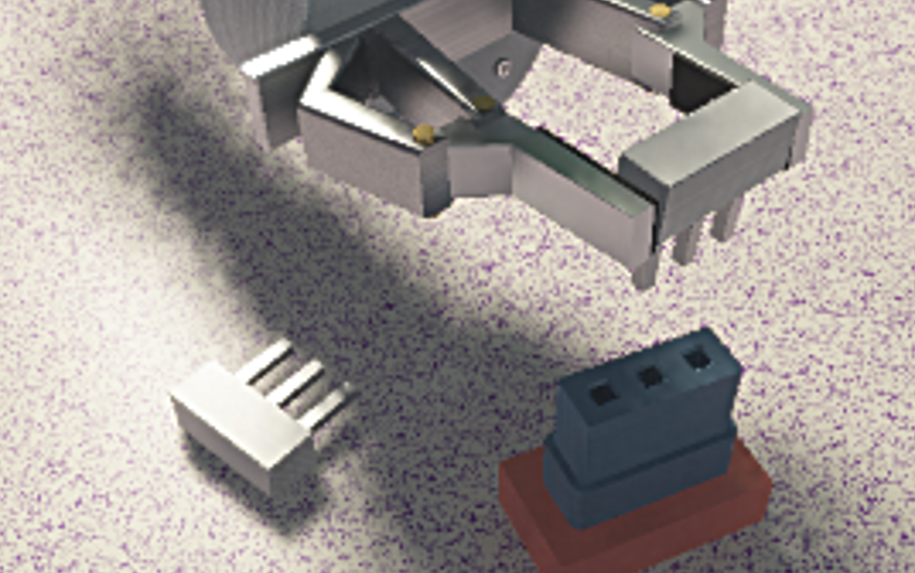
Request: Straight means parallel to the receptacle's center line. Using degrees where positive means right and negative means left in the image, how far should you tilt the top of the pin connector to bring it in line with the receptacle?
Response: -3°
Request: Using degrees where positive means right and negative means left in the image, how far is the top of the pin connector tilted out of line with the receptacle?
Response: 3°
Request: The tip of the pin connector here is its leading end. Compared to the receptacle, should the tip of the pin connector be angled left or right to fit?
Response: Right.
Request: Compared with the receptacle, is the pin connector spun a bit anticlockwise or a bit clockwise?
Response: anticlockwise
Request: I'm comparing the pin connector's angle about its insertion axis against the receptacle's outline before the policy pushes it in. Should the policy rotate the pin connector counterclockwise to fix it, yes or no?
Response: No.
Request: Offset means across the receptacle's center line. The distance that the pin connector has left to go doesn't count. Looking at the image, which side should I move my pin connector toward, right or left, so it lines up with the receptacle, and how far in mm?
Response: Left, 2.6 mm
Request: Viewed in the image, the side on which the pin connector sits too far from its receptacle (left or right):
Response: Right
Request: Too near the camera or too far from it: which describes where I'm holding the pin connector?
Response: Too far from it.
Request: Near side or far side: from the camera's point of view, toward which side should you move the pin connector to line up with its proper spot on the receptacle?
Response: Near side
